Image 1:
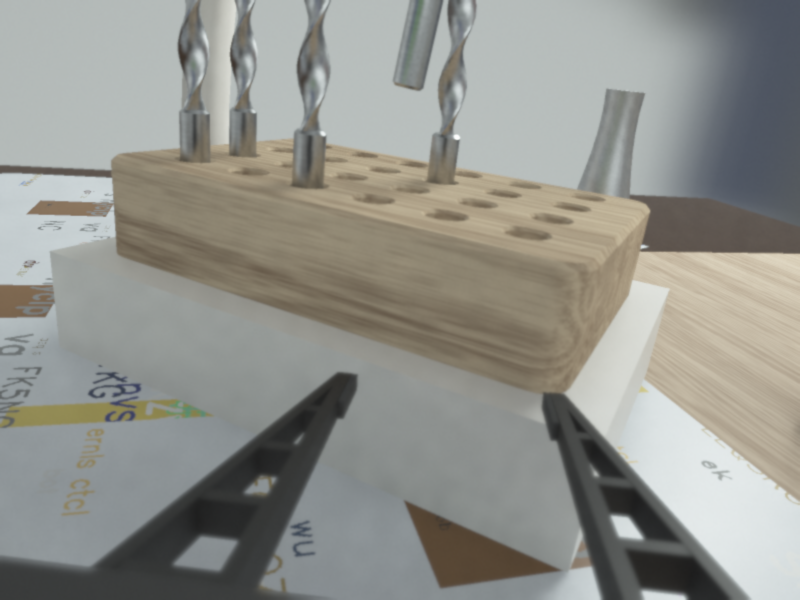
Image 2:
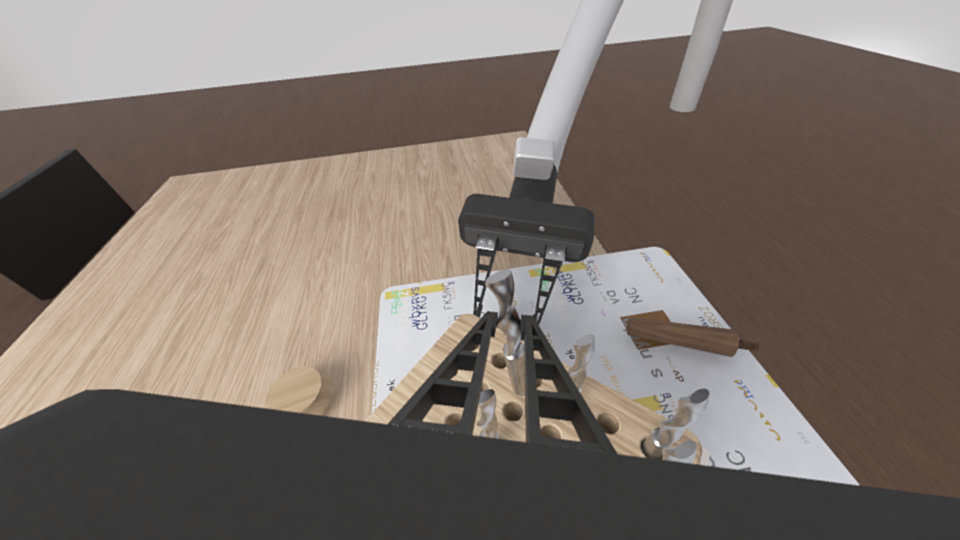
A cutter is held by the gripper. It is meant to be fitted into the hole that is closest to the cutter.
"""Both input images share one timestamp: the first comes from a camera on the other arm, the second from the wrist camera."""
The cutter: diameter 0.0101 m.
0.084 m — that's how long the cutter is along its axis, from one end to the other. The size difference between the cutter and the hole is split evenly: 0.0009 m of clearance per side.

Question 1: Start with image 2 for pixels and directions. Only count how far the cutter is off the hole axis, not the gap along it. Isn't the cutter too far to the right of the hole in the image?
Yes
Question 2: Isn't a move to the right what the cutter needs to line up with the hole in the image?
No
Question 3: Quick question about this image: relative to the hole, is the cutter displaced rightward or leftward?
It's displaced rightward.
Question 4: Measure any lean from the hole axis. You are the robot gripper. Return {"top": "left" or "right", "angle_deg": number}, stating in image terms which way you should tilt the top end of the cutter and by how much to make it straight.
{"top": "right", "angle_deg": 7}
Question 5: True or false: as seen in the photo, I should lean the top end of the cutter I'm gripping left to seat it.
False
